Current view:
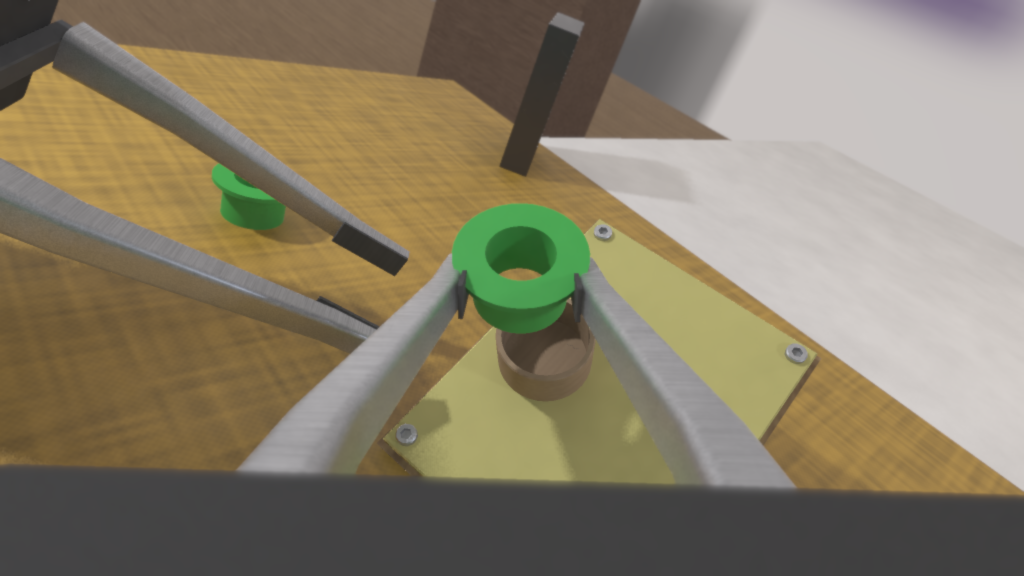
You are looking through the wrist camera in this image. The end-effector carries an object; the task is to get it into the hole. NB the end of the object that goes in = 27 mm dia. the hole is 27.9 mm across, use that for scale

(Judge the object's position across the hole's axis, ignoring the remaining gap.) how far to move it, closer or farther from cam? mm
closer, 1.3 mm
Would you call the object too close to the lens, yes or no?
No
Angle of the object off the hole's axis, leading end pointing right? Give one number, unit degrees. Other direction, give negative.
-2
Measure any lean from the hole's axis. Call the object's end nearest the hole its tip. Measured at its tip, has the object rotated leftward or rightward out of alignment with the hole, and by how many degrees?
Leftward, 2°
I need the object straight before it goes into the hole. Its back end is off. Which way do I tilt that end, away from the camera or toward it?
Toward the camera.
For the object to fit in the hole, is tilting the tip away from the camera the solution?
Yes
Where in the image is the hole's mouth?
(545, 334)
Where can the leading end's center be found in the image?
(519, 294)
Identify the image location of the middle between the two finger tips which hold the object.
(520, 270)
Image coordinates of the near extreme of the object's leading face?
(519, 333)
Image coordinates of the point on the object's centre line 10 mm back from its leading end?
(520, 272)
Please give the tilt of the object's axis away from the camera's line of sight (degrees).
37
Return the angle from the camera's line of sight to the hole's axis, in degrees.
28
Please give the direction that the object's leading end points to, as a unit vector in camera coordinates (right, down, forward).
[-0.01, 0.61, 0.79]
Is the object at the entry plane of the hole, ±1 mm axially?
no
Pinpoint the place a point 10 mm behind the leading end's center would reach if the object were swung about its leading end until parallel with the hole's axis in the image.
(519, 274)
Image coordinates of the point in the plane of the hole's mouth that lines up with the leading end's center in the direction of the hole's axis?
(521, 331)
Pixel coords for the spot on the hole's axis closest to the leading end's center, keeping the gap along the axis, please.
(546, 297)
